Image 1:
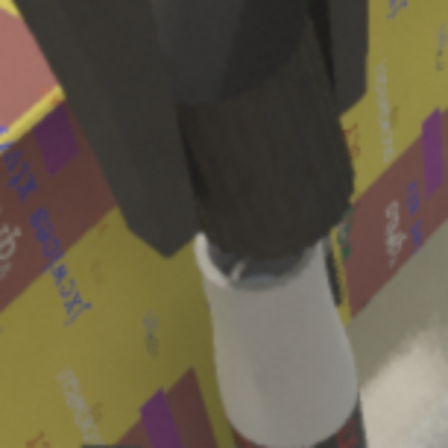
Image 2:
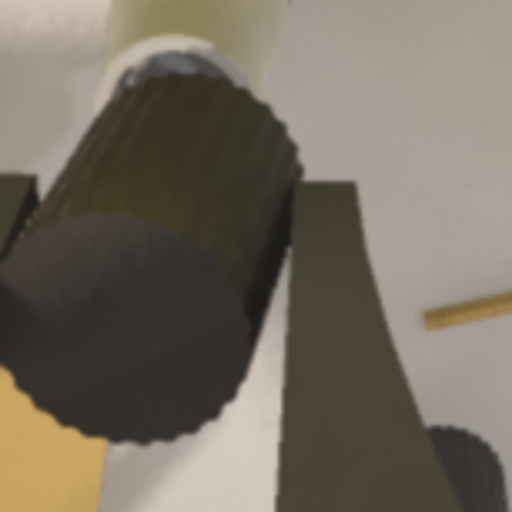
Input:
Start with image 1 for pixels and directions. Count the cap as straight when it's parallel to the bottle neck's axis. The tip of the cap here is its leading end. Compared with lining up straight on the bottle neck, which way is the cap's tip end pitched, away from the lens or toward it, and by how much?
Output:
Away from the lens, 4°
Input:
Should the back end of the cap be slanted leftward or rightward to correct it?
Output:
It should be slanted rightward.
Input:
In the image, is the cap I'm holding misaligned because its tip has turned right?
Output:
Yes
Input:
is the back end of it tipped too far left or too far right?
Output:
left
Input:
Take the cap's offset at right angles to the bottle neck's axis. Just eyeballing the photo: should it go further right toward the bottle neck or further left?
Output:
It should go further left.
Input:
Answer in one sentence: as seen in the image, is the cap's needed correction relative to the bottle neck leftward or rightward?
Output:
Its needed correction is leftward.
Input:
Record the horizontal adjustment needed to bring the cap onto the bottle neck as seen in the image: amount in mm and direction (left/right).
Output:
3.4 mm left
